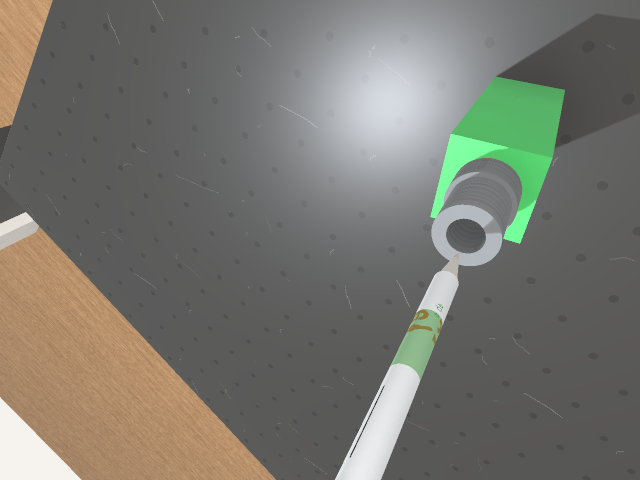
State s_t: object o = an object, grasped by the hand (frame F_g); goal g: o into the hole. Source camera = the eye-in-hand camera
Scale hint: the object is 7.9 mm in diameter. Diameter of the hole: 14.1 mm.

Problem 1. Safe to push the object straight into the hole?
Yes. It's lined up and straight, so guide it straight in.
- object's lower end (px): [458, 253]
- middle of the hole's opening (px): [465, 236]
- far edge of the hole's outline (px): [458, 251]
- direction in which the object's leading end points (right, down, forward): [0.43, -0.47, 0.77]
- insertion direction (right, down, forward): [0.43, -0.47, 0.77]
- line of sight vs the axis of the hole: 30°
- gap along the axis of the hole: 11 mm
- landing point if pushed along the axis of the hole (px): [464, 238]
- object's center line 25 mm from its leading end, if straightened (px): [440, 294]
